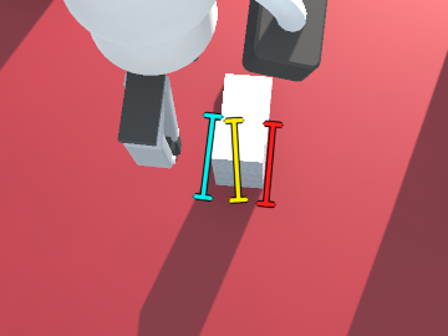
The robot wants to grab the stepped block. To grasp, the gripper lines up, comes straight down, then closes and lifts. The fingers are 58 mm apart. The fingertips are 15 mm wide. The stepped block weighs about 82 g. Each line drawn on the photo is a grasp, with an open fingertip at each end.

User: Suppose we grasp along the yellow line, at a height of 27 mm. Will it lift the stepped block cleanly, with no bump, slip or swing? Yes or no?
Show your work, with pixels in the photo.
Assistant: Open fingertips: (233, 120) and (238, 199)
Way in: clear.
The fingers overlap it by 47 mm from their tips.
Width at the pads: 28 mm
Once gripped, the pads press on it head-on.
Weight: about 82 g
Center of mass: (241, 144), 12 mm horizontally from the middle of where it's gripped
The pads can hold that.
Answer: Yes
